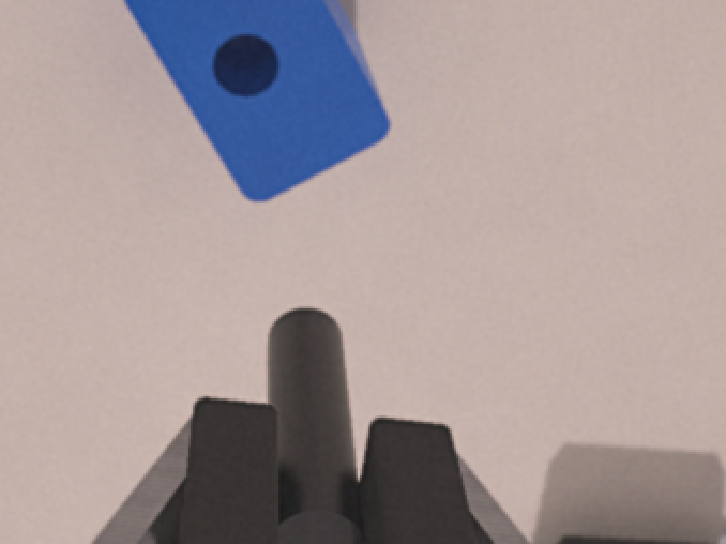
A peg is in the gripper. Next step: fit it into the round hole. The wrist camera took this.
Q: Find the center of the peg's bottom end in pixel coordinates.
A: [305, 341]
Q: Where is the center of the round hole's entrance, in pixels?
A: [245, 65]
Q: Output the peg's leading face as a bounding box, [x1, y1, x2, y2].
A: [267, 307, 342, 375]
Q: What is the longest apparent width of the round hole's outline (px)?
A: 67 px
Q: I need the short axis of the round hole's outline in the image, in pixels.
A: 63 px
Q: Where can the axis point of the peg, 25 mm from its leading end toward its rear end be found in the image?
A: [313, 502]
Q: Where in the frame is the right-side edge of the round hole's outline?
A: [278, 60]
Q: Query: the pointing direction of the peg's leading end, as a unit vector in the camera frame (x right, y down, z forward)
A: [-0.02, -0.28, 0.96]
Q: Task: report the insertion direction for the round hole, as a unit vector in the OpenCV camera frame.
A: [-0.07, -0.32, 0.94]
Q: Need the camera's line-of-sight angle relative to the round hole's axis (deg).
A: 20 degrees
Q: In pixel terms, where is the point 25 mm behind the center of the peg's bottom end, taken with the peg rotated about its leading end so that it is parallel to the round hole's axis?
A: [332, 513]
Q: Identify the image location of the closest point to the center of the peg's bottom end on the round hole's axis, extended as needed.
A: [279, 323]
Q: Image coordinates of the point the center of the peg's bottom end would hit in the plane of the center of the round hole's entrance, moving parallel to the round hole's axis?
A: [262, 78]
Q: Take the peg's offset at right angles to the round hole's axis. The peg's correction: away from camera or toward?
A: Toward the camera.
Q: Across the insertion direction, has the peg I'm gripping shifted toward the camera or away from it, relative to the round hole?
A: It has shifted away from the camera.
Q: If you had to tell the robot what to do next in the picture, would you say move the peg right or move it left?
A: I'd say move it left.
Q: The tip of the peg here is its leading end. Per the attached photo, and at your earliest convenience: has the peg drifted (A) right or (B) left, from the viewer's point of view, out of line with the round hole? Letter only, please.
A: A
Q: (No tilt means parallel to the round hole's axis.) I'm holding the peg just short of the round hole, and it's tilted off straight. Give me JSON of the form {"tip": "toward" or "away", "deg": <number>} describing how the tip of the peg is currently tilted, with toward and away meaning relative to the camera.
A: {"tip": "away", "deg": 3}
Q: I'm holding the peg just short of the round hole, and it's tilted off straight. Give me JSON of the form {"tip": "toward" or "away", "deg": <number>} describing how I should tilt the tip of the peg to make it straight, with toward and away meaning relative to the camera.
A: {"tip": "toward", "deg": 3}
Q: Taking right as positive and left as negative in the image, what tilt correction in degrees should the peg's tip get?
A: -3°
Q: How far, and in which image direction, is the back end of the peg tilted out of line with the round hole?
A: 3° to the left
